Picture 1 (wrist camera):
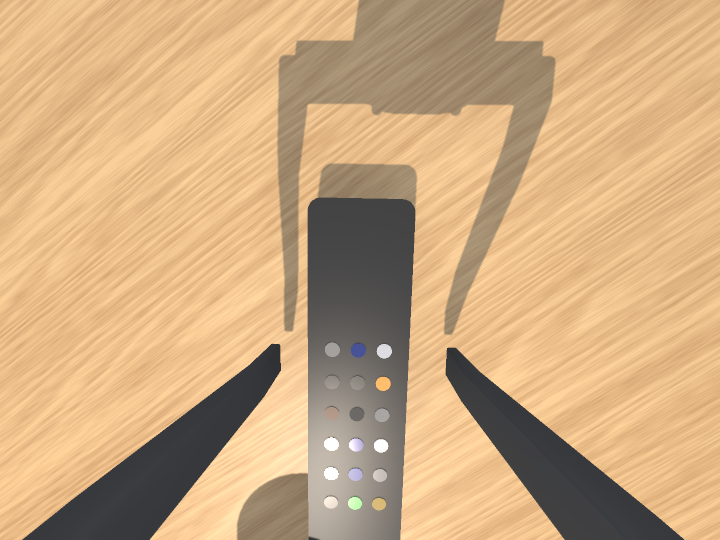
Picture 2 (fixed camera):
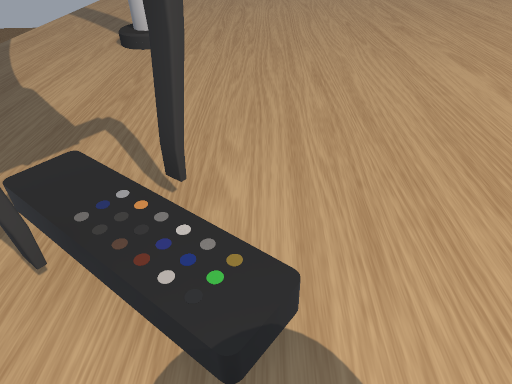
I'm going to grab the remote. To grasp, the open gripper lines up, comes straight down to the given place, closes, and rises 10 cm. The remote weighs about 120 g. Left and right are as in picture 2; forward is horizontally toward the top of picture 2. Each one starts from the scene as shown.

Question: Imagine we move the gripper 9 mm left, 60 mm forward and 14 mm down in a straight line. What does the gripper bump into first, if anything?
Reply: The remote

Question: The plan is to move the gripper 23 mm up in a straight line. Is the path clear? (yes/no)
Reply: yes

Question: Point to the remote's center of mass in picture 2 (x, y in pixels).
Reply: (130, 234)

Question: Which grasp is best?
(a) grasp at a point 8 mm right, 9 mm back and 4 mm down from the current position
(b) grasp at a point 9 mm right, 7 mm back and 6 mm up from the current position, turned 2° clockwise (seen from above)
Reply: (a)

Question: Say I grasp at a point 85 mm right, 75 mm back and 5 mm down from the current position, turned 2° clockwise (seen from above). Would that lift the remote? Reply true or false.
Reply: false

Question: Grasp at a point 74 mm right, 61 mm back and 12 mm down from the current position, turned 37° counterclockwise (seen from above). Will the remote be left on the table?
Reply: Yes
